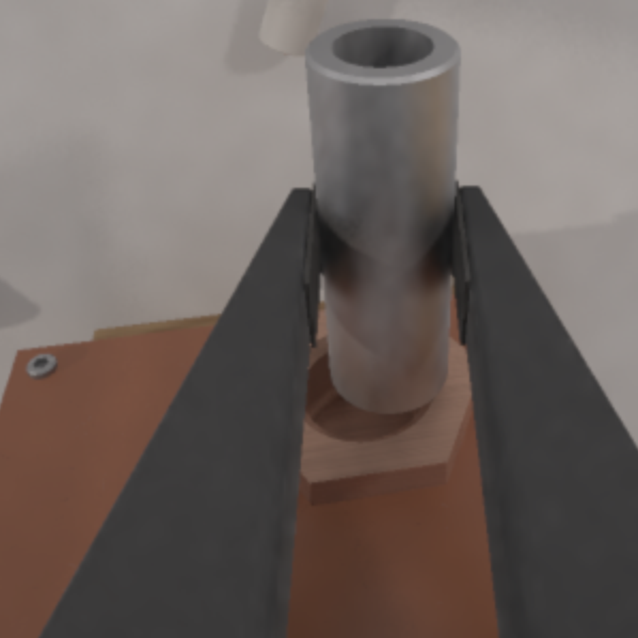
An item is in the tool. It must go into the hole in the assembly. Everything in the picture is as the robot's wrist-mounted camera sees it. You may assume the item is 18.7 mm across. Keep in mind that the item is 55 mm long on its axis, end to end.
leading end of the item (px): (389, 366)
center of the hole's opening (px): (362, 379)
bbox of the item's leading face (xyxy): [330, 325, 447, 413]
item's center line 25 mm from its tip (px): (386, 242)
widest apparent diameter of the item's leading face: 117 px
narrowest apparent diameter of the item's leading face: 88 px
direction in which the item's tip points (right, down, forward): [0.02, 0.83, 0.55]
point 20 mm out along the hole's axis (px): (358, 286)
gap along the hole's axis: 2.2 mm
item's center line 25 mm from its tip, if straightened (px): (386, 244)
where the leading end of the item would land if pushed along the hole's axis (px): (389, 375)
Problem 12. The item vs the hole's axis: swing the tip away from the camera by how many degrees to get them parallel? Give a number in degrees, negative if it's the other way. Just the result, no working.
1
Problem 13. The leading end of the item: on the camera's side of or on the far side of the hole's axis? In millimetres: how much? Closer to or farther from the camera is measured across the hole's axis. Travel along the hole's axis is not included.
0.6 mm to the far side
